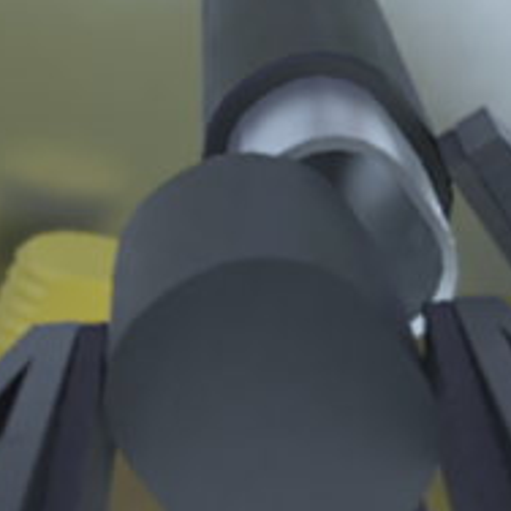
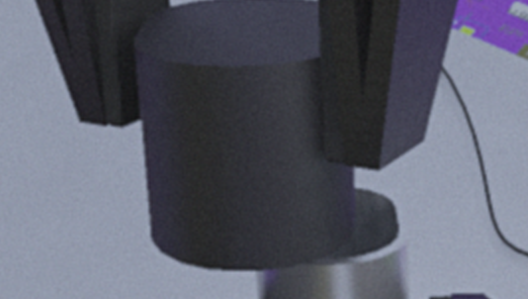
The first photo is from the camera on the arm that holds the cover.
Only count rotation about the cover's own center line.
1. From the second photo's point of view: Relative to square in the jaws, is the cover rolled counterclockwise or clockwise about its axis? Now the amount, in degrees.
30.0 degrees counterclockwise
